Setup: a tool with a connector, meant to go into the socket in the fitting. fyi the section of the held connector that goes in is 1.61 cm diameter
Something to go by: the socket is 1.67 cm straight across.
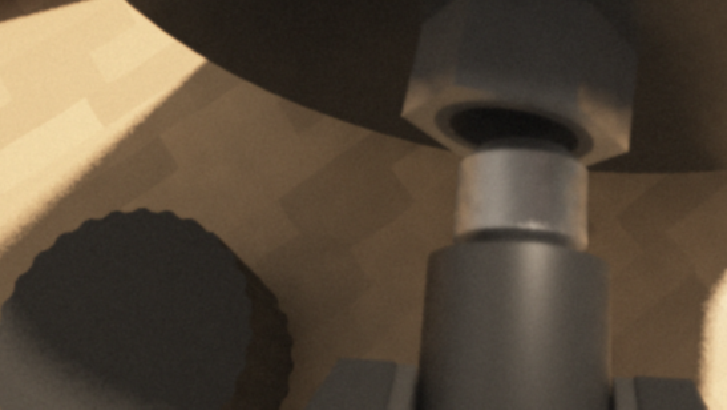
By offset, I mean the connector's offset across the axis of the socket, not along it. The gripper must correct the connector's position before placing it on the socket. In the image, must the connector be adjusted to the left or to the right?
To the left
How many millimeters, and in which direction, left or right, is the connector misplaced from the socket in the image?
1.7 mm, right
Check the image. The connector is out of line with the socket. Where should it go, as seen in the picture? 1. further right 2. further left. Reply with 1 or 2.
2
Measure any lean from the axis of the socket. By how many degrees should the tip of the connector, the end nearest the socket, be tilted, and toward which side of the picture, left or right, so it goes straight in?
6° to the right
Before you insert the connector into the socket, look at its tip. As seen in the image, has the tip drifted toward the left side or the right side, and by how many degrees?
The left side, 6 degrees
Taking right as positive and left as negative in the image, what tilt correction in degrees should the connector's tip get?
6°
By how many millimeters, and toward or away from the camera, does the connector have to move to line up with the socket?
1.0 mm away from the camera.
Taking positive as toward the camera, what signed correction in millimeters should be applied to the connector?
-1.0 mm
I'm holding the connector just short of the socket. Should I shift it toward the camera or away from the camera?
I should shift it away from the camera.
